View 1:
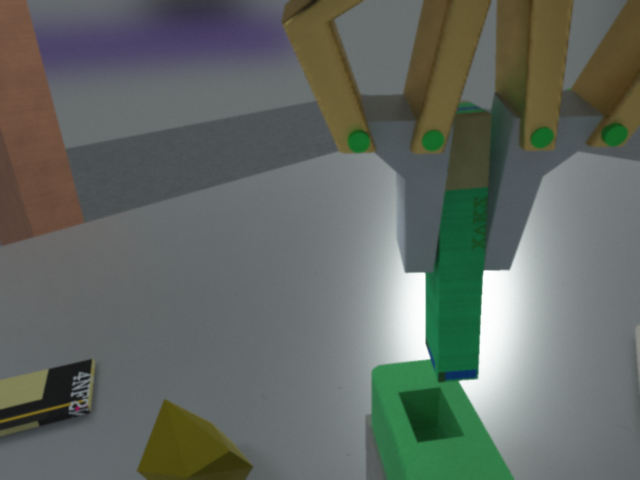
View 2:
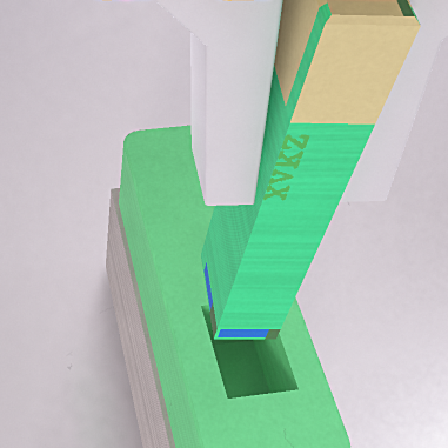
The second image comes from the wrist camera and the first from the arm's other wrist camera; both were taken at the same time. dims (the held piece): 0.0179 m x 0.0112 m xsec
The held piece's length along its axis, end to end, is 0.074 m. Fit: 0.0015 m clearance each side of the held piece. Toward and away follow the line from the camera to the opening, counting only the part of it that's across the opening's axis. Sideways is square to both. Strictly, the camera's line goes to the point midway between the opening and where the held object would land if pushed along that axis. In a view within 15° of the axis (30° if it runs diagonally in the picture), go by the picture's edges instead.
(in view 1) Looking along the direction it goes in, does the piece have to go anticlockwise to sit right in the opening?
Yes

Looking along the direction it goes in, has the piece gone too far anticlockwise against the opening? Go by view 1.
No

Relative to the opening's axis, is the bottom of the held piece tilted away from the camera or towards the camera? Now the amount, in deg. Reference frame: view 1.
0.2° towards

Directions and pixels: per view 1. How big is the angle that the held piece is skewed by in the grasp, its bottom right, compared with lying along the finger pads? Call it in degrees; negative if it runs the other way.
3.5

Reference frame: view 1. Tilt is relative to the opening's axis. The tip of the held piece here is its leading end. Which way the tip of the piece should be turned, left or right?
It should be turned to the left.

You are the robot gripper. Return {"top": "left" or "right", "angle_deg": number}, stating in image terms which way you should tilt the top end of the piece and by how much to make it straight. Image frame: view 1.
{"top": "right", "angle_deg": 2.5}
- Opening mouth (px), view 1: x=429, y=413
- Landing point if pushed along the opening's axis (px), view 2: x=222, y=348
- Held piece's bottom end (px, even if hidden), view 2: x=236, y=297

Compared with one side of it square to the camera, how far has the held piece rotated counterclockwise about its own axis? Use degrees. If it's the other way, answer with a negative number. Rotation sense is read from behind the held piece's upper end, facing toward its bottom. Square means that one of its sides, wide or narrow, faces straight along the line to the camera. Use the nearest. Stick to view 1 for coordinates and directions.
14.7
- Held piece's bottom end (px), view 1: x=450, y=362
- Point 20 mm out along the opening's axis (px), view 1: x=432, y=360
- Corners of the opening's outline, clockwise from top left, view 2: x=200, y=305, x=266, y=297, x=298, y=389, x=227, y=398
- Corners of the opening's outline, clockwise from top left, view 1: x=397, y=392, x=440, y=387, x=464, y=436, x=417, y=442
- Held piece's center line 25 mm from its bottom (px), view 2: x=266, y=215
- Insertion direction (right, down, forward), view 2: [0.00, 0.68, 0.73]
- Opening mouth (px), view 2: x=248, y=346

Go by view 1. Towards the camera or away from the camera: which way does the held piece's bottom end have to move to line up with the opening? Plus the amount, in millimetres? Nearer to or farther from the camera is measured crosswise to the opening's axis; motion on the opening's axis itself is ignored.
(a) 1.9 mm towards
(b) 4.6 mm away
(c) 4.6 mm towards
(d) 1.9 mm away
a

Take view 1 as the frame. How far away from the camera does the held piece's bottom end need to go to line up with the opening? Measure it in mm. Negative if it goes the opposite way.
-1.9
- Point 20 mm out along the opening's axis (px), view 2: x=265, y=291
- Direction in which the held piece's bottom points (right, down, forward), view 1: [0.08, 0.91, 0.40]
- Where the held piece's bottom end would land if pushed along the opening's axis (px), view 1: x=446, y=411

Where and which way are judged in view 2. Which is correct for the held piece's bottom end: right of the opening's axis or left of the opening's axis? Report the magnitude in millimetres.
4.7 mm left

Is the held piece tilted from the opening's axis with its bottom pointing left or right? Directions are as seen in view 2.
Left

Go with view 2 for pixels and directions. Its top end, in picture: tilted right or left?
right
